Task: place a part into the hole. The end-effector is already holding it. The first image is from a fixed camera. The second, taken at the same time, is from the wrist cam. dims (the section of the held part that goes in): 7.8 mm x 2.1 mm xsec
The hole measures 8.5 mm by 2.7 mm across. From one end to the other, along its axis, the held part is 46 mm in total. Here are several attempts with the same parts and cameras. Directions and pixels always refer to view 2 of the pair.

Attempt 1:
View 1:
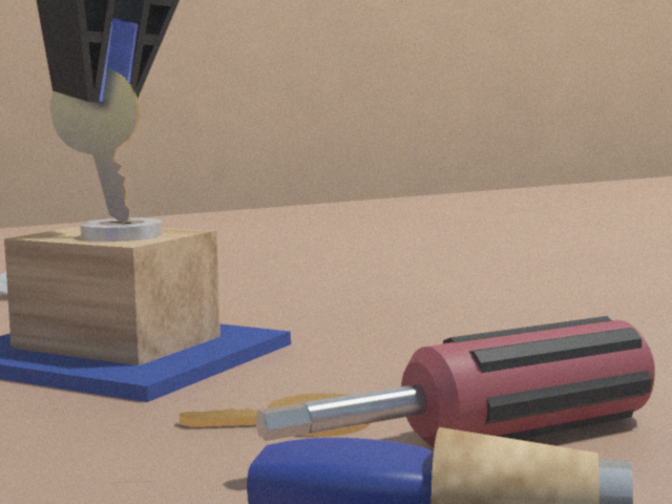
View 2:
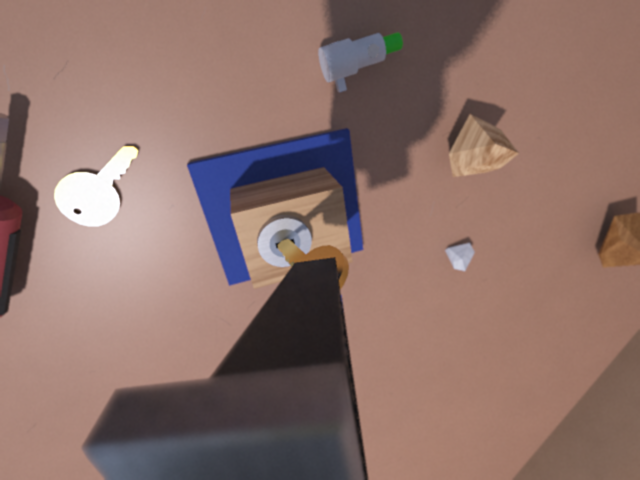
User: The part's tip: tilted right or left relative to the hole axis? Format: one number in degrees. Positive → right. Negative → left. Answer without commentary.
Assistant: -14.7

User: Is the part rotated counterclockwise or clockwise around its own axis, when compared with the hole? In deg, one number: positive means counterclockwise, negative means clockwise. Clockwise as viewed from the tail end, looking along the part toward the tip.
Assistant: 29.6

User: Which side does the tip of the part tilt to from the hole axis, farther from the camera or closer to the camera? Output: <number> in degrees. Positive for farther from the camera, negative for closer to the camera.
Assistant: 1.3

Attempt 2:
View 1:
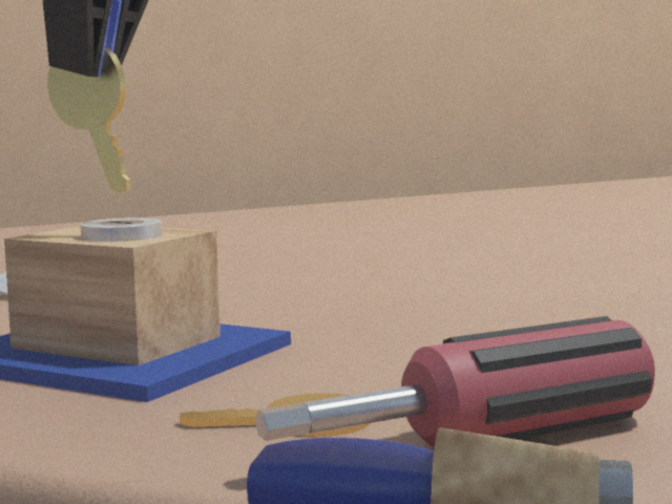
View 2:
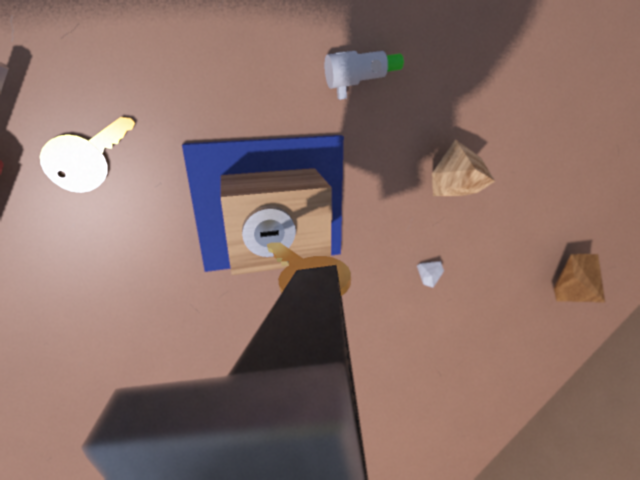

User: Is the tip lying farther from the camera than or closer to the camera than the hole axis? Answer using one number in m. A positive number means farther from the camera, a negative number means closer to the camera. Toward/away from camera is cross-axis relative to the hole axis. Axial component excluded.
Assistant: 0.0009

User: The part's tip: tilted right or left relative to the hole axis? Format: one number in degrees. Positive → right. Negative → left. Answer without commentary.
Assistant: -21.6

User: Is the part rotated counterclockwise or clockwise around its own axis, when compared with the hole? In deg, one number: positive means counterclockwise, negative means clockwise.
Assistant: 7.0

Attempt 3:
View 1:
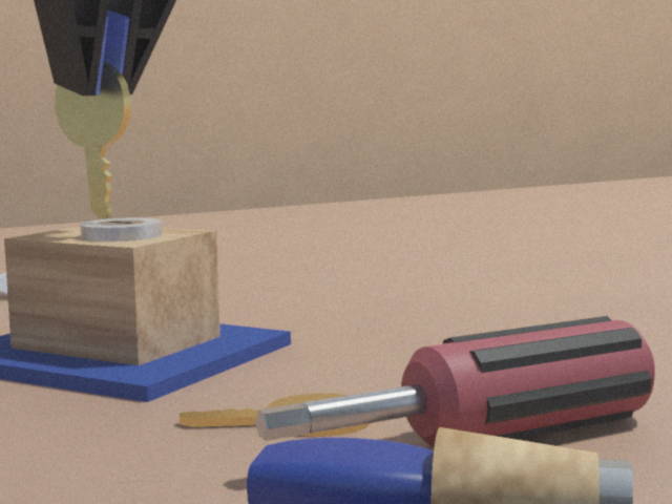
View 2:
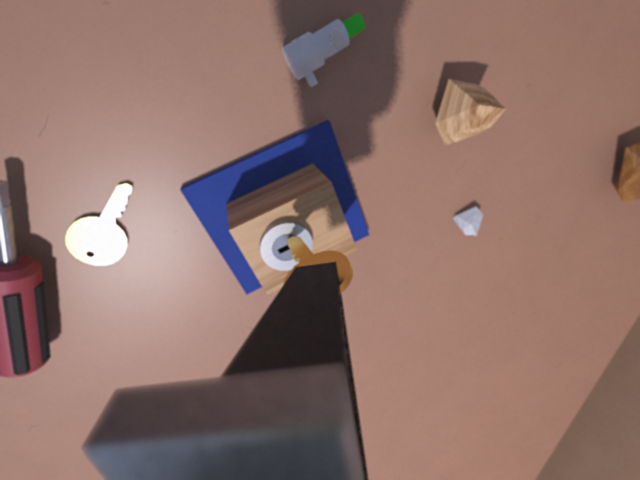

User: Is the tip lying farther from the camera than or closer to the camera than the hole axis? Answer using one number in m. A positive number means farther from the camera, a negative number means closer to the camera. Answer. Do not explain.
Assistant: -0.0036

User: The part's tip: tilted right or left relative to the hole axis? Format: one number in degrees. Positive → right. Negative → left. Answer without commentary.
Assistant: -5.3

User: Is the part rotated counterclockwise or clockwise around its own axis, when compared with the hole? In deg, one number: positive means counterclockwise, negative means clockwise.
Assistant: 2.5

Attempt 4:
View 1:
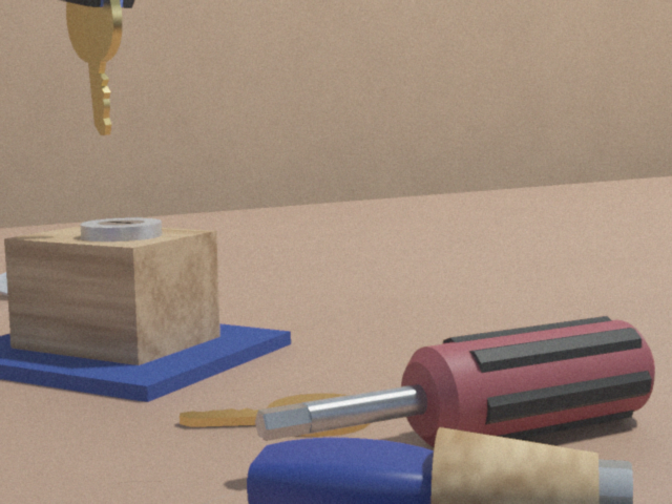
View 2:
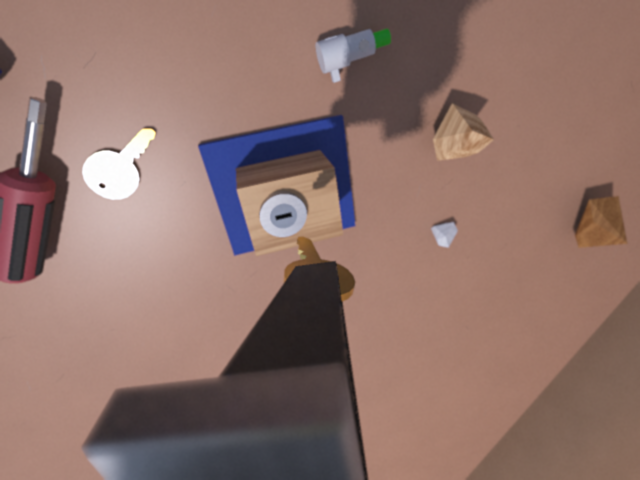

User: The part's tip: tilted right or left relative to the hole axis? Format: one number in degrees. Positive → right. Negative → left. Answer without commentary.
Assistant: -2.2

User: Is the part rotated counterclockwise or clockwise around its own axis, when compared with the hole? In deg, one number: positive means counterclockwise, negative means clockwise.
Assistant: -17.2

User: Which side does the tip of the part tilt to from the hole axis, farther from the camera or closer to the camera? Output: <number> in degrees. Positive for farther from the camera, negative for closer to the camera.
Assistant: 2.0
